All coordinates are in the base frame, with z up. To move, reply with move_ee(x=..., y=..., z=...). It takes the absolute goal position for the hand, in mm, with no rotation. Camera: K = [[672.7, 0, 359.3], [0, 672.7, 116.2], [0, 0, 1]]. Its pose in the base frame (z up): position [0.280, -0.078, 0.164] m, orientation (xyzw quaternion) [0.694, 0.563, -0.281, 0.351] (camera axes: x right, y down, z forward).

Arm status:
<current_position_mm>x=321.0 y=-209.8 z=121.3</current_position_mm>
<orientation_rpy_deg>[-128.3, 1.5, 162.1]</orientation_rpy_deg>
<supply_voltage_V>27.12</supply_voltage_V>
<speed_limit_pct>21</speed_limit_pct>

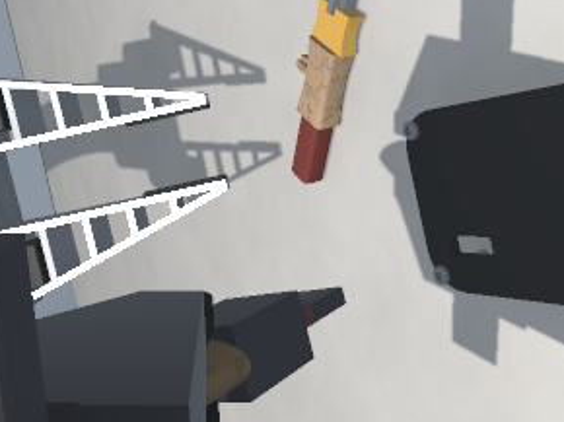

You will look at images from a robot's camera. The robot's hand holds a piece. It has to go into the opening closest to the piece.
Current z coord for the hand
121.3 mm
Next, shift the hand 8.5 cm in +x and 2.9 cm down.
move_ee(x=406.0, y=-209.8, z=92.3)
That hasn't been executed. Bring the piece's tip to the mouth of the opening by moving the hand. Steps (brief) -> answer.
Now at x=321.0 y=-209.8 z=121.3
Move by x=4.4 y=-4.9 z=-58.5
x: 321.0 + 4.4 = 325.4
y: -209.8 - 4.9 = -214.7
z: 121.3 - 58.5 = 62.8
So: move_ee(x=325.4, y=-214.7, z=62.8)
